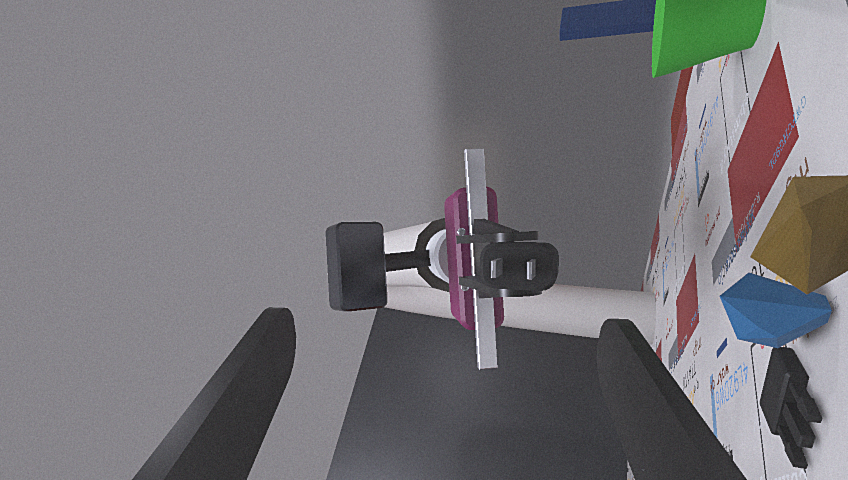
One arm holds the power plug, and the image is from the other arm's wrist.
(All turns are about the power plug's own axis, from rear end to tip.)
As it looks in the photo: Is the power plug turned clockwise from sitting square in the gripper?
Yes
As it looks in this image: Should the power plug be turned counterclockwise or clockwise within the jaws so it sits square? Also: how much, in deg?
5° counterclockwise
